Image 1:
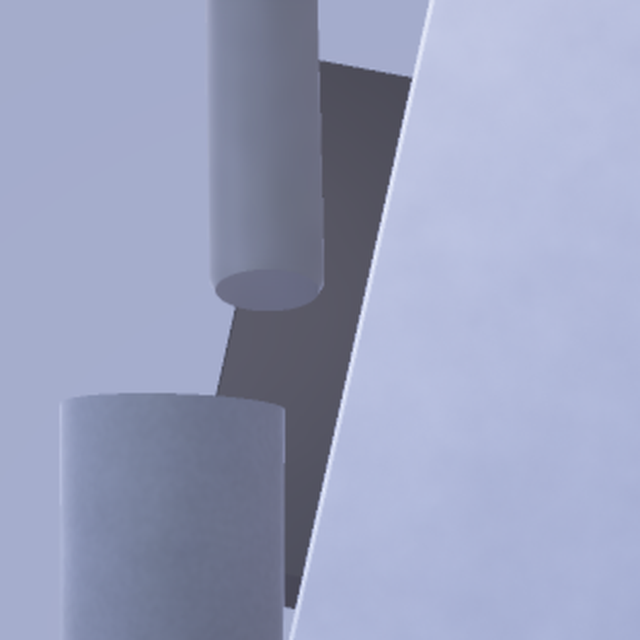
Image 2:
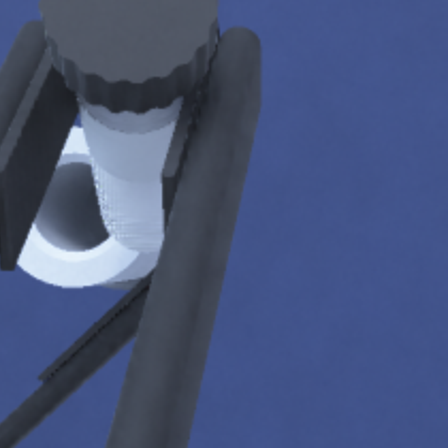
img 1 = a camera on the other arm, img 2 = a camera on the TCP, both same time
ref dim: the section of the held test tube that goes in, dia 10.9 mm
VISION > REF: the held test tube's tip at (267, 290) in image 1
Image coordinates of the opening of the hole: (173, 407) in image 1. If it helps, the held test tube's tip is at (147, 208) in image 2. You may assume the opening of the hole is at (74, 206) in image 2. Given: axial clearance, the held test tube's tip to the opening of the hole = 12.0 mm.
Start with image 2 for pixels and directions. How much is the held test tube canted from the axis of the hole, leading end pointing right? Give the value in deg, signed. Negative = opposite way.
-7.5
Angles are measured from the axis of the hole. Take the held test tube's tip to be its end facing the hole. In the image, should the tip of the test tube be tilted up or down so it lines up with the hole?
up
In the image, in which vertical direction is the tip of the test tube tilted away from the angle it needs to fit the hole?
Down
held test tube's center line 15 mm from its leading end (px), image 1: (264, 142)
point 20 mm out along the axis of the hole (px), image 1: (174, 183)
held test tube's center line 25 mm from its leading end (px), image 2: (143, 164)
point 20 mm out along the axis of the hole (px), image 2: (41, 204)
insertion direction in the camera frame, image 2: [0.00, 0.08, 1.00]
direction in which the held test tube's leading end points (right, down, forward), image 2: [-0.13, 0.25, 0.96]
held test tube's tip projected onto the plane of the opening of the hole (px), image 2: (162, 210)
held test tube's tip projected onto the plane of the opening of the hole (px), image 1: (266, 419)
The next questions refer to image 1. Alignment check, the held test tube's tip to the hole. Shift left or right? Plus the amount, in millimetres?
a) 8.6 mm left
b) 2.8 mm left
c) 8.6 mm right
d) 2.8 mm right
a
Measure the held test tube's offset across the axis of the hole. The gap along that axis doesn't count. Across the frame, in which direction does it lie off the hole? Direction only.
right
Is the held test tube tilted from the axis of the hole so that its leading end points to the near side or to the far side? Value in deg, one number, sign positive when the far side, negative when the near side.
-12.6
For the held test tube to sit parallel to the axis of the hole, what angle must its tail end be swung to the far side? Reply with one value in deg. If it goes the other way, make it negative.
-12.6
